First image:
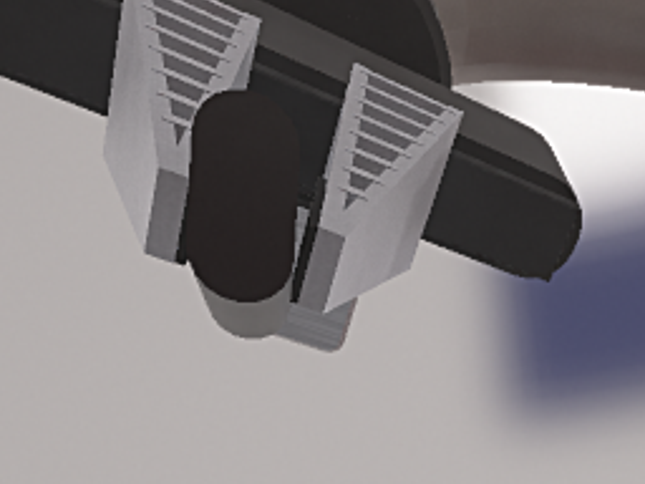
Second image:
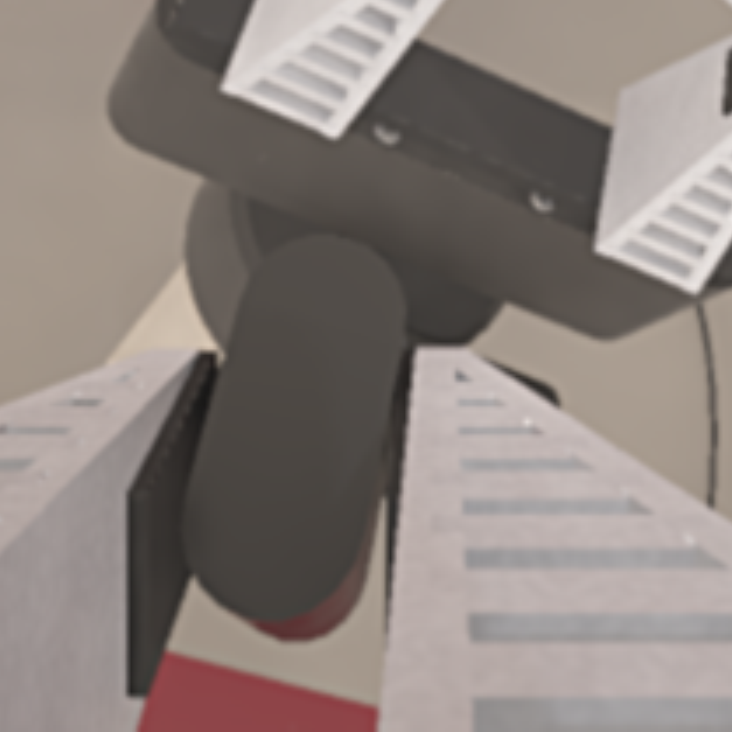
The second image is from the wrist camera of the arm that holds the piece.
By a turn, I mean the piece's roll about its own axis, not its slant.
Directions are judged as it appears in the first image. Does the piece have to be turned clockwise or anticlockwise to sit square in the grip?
clockwise

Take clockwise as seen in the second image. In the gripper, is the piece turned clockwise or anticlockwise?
clockwise

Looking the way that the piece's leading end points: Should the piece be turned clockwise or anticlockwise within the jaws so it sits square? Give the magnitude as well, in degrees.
anticlockwise, 11°

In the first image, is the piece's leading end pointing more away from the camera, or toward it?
toward
